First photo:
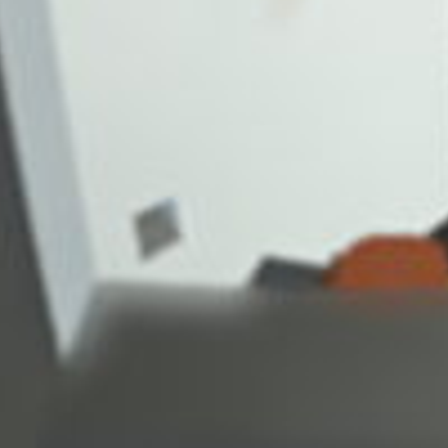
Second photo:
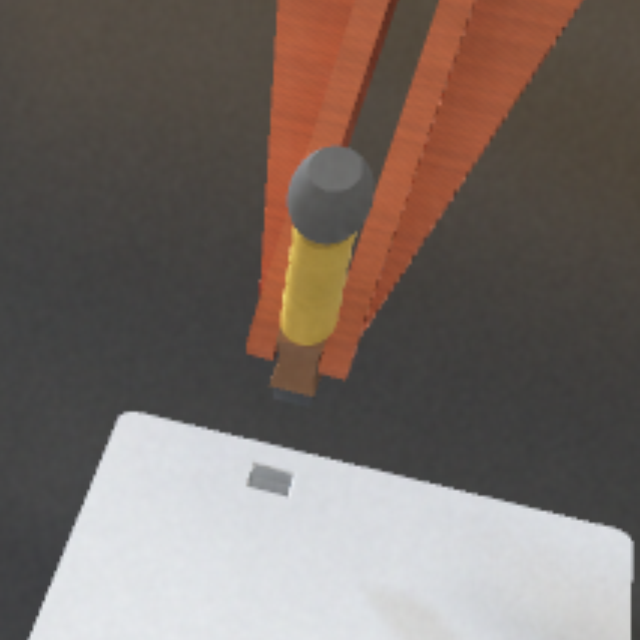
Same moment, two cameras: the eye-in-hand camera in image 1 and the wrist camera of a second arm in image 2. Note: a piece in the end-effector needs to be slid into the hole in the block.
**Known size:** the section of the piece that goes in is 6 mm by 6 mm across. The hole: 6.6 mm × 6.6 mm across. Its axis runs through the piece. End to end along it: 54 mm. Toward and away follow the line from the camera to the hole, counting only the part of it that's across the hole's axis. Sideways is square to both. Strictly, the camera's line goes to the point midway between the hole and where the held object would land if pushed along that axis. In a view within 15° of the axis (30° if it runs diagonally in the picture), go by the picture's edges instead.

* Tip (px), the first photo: (254, 290)
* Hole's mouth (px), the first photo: (160, 228)
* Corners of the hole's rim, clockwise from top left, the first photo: (134, 217), (178, 194), (184, 238), (142, 262)
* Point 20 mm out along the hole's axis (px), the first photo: (283, 294)
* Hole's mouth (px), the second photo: (271, 479)
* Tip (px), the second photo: (296, 387)
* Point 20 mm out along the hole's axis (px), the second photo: (300, 376)
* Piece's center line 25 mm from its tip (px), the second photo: (312, 296)
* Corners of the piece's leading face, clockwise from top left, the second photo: (283, 367), (321, 376), (310, 408), (272, 399)
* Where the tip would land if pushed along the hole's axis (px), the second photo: (272, 474)
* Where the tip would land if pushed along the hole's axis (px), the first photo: (150, 233)

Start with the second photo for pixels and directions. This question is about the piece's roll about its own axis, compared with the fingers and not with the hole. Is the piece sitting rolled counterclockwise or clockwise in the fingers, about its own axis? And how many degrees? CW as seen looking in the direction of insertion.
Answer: 0 deg

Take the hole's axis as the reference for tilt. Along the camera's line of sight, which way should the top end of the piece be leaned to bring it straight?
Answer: Away from the camera

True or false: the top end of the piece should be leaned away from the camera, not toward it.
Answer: True

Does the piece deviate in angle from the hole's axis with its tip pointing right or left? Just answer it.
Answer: Right

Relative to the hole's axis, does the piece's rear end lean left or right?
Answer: Left

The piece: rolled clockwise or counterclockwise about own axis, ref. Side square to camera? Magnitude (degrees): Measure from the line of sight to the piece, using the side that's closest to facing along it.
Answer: Unclear from this view: probably between 20 deg clockwise and 13 deg counterclockwise. A closer look or another angle would help.

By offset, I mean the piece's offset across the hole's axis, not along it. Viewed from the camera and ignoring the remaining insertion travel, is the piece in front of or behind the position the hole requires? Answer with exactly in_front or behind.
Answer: behind

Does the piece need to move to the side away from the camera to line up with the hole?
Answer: No
